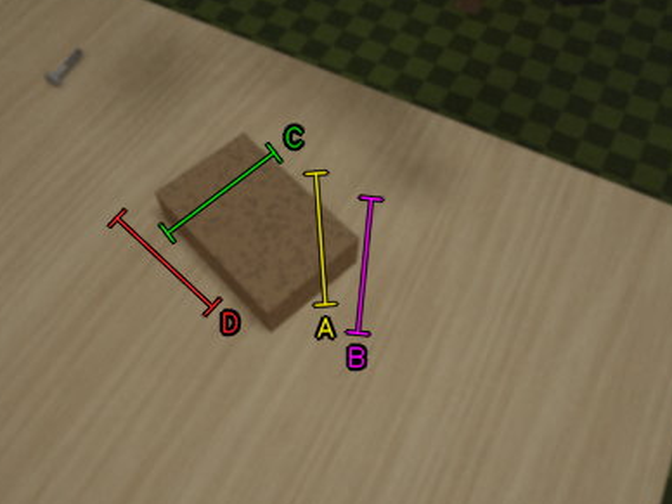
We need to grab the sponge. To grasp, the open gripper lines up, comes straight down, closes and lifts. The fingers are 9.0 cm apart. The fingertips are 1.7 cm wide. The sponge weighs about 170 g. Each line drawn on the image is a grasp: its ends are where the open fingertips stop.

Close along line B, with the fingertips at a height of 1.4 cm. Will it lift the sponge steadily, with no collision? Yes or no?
No
